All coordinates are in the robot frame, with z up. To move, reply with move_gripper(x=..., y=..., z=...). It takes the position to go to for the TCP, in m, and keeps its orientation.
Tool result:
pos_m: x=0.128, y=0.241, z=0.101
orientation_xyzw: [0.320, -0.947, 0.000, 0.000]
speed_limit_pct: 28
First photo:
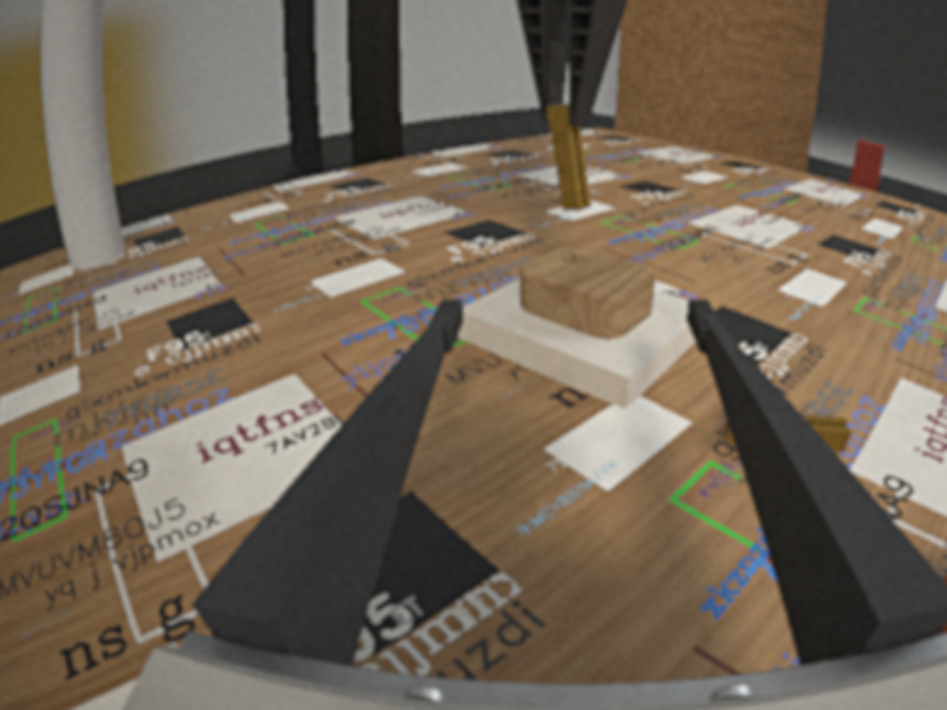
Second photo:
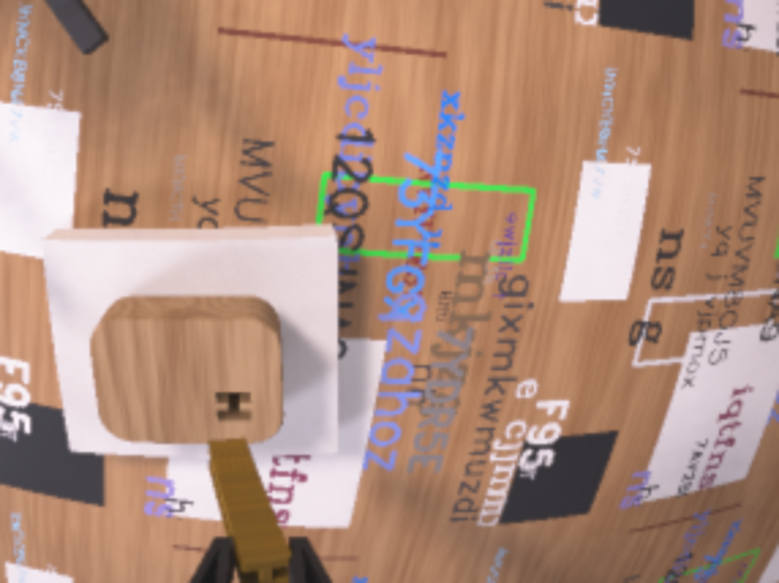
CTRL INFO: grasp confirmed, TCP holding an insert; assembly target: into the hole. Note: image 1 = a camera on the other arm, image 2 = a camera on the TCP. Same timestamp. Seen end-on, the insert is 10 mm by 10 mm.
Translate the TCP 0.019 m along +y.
move_gripper(x=0.128, y=0.260, z=0.101)

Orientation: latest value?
[0.320, -0.947, 0.000, 0.000]
